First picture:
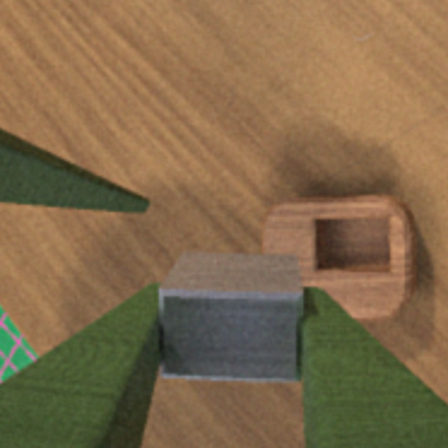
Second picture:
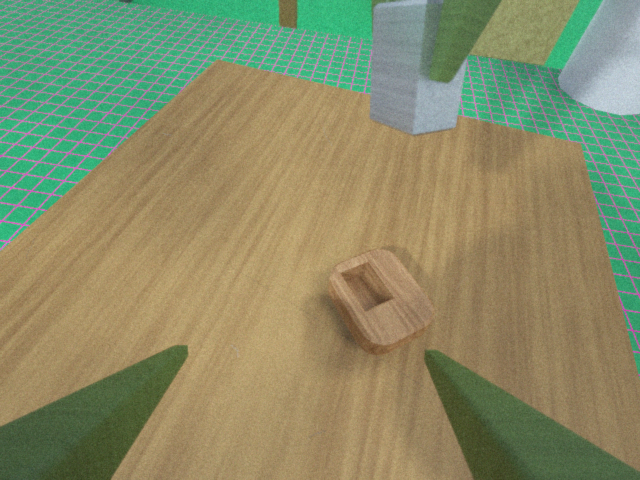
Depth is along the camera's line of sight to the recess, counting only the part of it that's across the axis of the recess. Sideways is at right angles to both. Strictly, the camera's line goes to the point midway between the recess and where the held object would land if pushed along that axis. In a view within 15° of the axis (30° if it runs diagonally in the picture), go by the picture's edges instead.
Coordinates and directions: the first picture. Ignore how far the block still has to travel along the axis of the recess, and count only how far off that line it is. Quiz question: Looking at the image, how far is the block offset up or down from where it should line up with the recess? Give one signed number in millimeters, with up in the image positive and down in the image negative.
+2 mm
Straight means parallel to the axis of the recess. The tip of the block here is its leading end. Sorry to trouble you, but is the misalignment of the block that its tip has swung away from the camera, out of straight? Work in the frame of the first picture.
Yes
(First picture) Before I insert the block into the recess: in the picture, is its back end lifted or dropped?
Dropped
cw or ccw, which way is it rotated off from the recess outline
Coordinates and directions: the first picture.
cw
